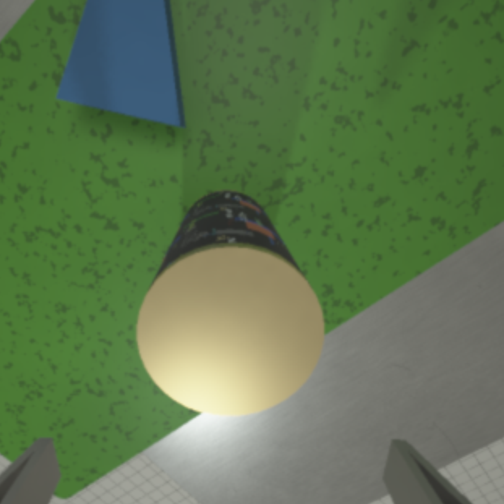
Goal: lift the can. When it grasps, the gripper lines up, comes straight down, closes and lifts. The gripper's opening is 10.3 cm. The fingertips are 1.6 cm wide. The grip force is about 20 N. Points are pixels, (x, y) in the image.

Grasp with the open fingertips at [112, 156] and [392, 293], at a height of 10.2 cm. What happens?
It slips out as the fingers close.
